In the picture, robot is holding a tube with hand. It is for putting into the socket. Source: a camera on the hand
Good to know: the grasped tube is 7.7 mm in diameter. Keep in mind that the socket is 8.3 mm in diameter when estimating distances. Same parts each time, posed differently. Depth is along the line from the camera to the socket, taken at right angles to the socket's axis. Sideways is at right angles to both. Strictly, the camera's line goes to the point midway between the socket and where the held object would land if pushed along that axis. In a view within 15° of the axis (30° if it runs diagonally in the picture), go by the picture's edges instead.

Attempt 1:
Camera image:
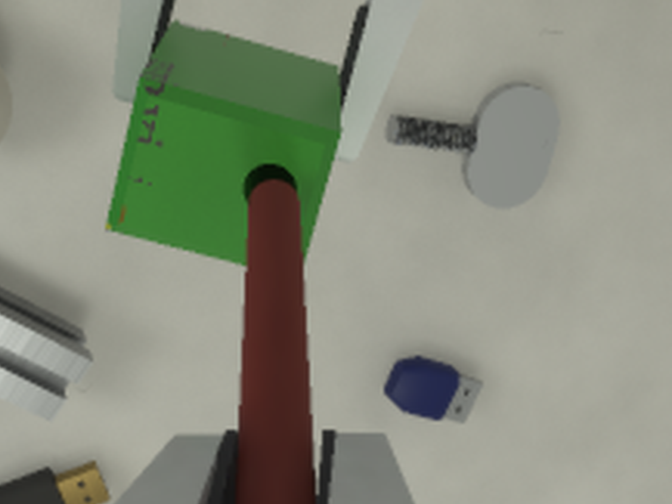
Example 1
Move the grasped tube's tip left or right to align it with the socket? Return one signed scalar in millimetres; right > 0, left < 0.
-0.9

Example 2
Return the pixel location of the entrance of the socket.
(270, 189)

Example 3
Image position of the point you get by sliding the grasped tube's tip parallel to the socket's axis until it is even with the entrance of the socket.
(275, 196)

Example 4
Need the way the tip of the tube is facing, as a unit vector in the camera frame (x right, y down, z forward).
[-0.07, -0.42, 0.90]

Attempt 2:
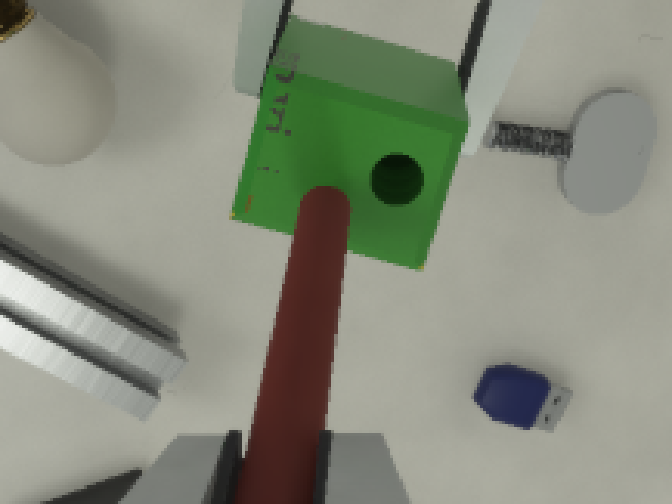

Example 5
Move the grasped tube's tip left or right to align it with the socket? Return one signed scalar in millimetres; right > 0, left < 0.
+10.5

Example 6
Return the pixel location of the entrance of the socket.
(396, 179)

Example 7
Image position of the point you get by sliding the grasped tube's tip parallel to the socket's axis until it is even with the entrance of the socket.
(326, 203)

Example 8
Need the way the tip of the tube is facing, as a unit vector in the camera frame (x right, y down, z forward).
[0.01, -0.41, 0.91]

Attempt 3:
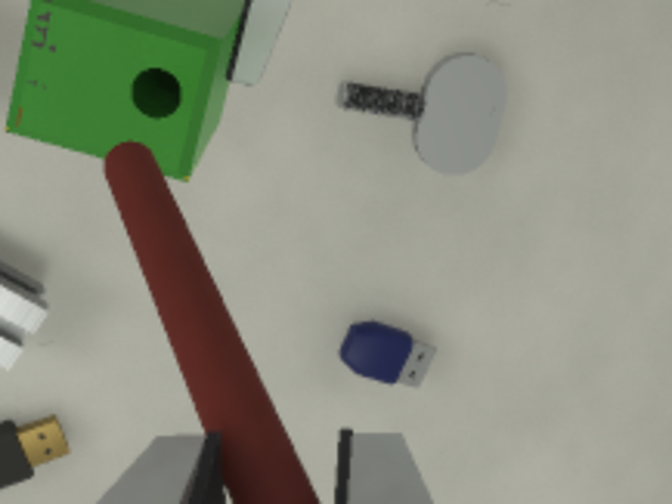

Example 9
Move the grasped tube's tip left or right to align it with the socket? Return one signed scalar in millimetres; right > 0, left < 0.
0.0

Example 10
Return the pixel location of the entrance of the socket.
(156, 93)

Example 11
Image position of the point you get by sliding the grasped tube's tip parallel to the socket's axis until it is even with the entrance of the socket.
(158, 126)

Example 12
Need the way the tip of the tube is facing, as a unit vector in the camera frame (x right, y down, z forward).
[-0.31, -0.48, 0.82]

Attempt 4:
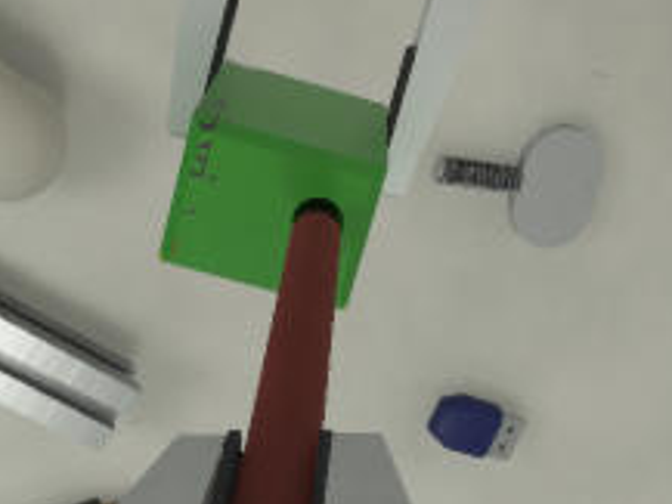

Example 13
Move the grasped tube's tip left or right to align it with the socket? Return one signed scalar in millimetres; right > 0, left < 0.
0.0

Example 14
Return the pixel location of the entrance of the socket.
(318, 222)

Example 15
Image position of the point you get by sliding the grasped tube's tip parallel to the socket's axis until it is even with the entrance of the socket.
(318, 222)

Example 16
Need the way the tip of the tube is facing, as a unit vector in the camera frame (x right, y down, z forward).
[0.00, -0.36, 0.93]

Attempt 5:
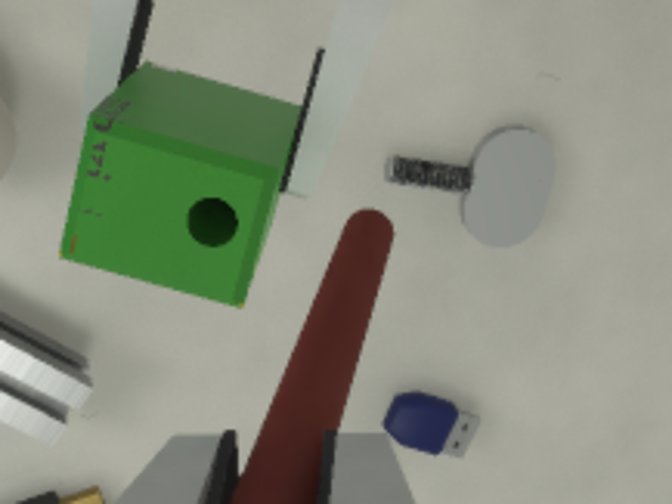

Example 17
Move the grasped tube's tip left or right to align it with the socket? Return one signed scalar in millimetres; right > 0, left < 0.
-23.7

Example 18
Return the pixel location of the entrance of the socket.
(212, 222)

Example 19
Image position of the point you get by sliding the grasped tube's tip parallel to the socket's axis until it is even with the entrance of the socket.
(371, 211)

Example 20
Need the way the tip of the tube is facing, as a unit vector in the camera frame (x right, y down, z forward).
[0.09, -0.37, 0.93]

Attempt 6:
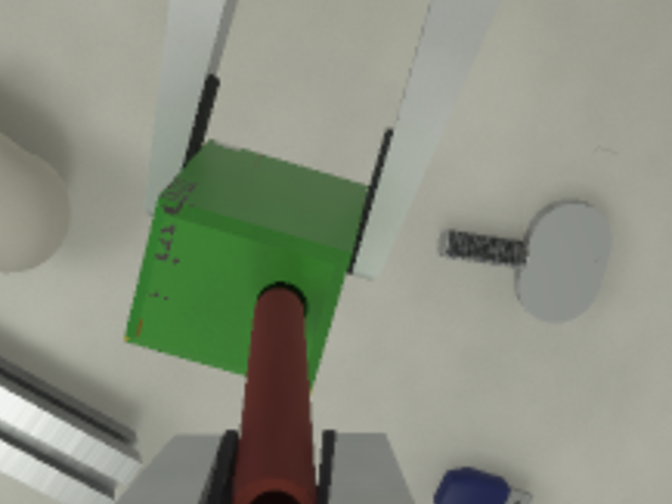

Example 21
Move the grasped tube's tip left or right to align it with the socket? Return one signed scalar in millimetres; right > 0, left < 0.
+0.1

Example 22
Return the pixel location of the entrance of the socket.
(281, 307)

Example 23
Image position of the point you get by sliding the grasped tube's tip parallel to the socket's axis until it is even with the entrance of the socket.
(281, 307)

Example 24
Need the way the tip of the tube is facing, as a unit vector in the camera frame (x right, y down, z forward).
[-0.07, -0.22, 0.97]

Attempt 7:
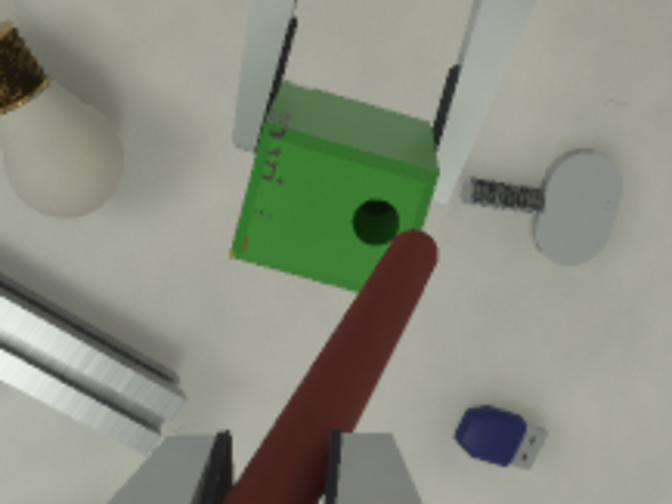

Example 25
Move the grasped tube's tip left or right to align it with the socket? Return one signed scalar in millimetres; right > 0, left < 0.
-5.8

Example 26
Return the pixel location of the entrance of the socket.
(376, 222)

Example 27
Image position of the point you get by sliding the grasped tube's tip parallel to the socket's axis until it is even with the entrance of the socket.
(409, 208)

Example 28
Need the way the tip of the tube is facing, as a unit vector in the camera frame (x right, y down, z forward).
[0.16, -0.33, 0.93]

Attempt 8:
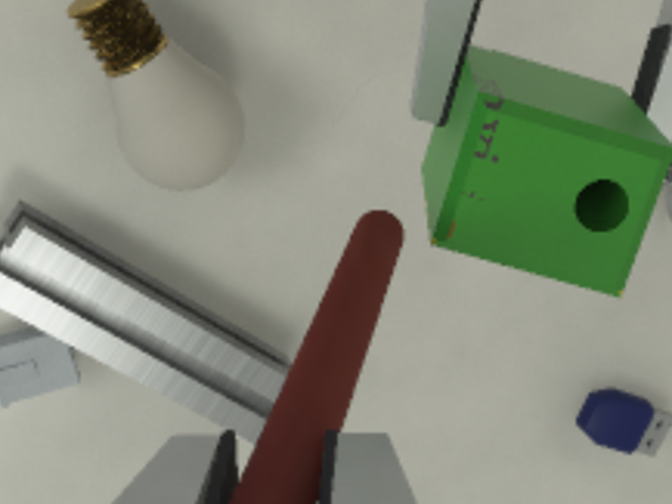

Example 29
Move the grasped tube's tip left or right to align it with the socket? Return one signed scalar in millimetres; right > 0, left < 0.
+33.5

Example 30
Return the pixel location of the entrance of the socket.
(601, 206)

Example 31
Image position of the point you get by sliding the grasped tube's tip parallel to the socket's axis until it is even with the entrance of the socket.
(379, 231)

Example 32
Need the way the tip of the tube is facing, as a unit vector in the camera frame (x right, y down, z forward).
[0.11, -0.37, 0.92]
